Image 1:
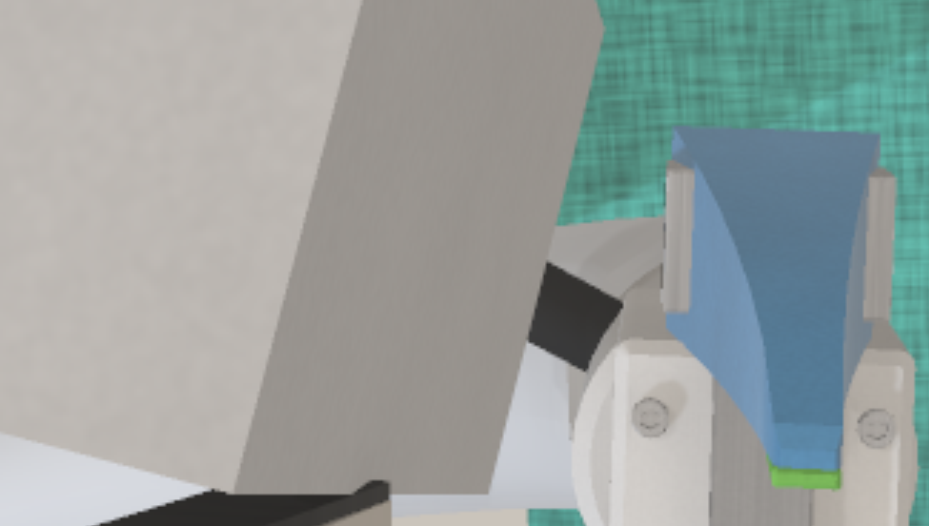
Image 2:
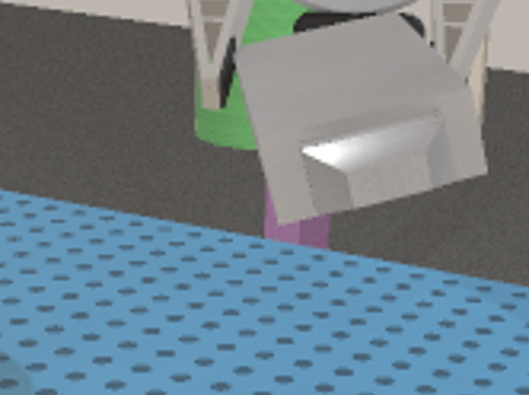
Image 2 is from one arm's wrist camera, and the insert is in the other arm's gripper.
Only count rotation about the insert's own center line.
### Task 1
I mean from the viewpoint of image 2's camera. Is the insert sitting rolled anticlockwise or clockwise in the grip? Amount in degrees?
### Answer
12.6 degrees anticlockwise
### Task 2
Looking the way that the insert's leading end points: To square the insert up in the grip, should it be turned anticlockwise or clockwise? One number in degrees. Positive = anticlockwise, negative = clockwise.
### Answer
12.6
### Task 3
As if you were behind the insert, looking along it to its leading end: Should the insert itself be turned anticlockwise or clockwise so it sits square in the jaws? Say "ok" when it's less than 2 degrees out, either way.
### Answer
anticlockwise
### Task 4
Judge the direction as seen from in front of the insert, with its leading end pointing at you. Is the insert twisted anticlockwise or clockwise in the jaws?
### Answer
anticlockwise
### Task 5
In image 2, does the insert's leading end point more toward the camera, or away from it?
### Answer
toward
